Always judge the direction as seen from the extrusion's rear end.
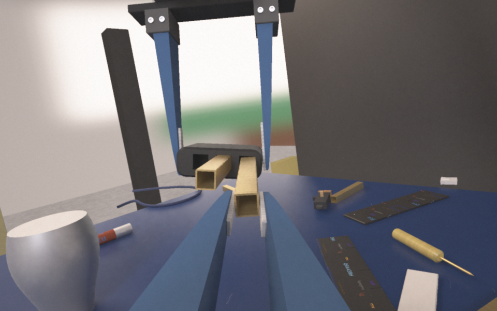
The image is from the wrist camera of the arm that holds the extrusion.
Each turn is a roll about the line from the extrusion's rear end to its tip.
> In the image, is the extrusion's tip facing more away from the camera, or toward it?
away
